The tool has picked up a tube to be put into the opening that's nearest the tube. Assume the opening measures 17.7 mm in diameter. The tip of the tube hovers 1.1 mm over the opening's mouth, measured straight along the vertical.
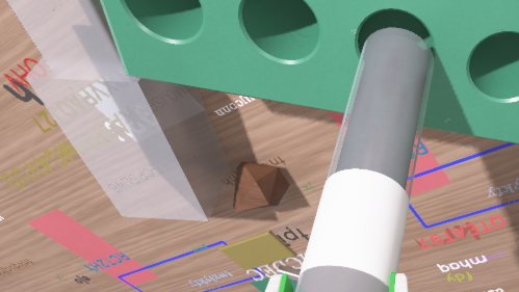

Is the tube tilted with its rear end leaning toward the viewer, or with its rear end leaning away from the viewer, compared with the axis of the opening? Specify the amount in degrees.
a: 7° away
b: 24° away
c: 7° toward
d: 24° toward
a
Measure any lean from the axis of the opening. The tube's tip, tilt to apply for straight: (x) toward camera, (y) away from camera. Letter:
y
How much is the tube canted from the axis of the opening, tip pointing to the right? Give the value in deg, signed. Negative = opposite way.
+1
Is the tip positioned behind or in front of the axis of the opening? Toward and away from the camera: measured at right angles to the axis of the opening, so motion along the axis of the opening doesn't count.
behind
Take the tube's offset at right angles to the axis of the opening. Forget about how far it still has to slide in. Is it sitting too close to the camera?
No
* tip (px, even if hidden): [398, 56]
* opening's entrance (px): [395, 48]
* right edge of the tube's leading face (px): [430, 65]
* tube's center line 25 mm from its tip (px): [380, 135]
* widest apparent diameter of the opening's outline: 77 px
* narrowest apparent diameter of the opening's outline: 68 px
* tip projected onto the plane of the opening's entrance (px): [399, 54]
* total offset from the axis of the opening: 1.7 mm
